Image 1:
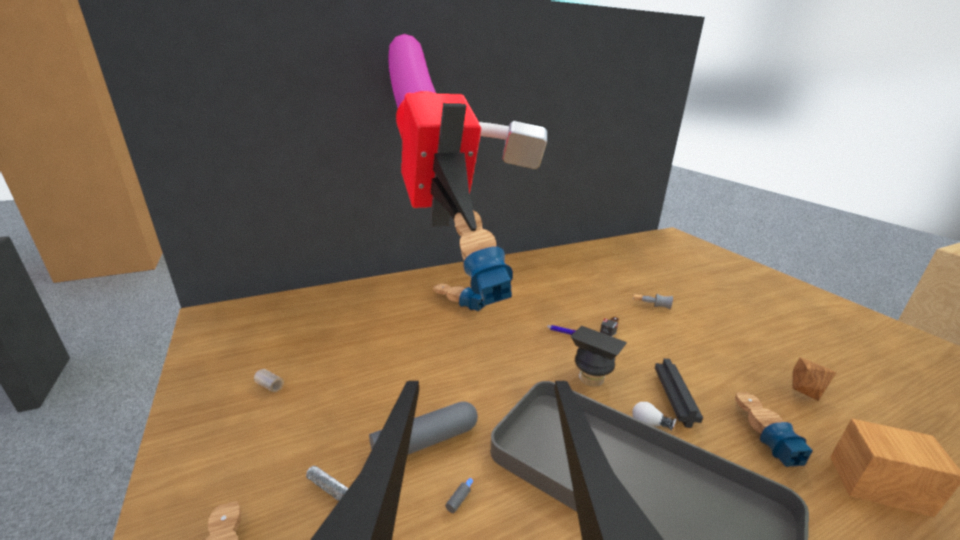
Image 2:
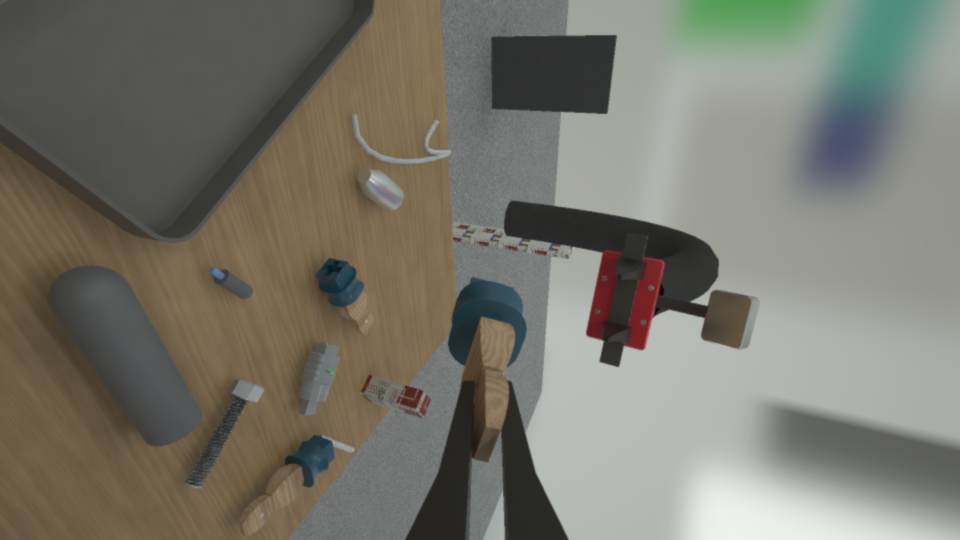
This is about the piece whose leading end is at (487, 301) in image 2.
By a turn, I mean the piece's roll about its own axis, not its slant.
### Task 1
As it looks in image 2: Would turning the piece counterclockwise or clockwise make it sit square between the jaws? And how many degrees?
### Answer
16° counterclockwise
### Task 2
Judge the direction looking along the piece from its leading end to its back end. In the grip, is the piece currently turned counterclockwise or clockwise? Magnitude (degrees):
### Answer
16° counterclockwise
